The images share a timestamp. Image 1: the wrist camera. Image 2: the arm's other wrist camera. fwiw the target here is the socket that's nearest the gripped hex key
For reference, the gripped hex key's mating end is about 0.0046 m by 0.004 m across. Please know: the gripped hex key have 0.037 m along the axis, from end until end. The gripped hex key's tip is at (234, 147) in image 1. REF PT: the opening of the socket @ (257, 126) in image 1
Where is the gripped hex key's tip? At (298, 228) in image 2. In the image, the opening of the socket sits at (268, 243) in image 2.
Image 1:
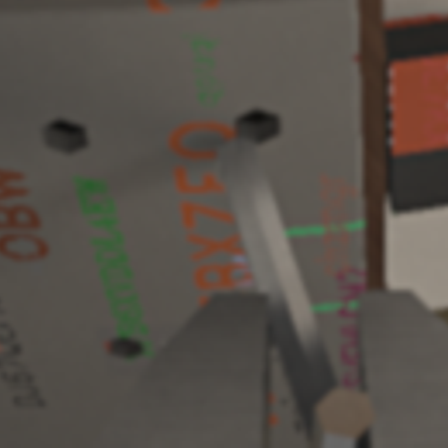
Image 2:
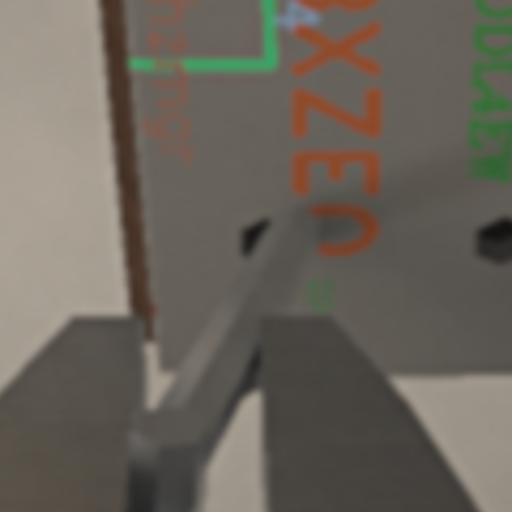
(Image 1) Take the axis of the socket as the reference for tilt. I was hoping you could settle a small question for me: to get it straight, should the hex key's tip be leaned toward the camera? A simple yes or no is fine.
No
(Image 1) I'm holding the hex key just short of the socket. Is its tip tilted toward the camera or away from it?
Toward the camera.
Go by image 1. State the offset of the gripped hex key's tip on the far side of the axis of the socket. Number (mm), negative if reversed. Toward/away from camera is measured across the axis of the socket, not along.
2.2
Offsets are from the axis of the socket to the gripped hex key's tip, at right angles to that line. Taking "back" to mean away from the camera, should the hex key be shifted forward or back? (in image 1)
forward
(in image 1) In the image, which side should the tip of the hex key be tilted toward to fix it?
Right
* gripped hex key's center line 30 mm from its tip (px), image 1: (321, 410)
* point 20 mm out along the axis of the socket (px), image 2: (250, 409)
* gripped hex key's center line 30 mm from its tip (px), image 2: (191, 419)
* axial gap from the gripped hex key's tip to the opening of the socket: 0.7 mm
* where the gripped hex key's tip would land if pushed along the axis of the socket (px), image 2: (298, 223)
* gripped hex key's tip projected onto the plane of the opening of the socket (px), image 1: (233, 143)
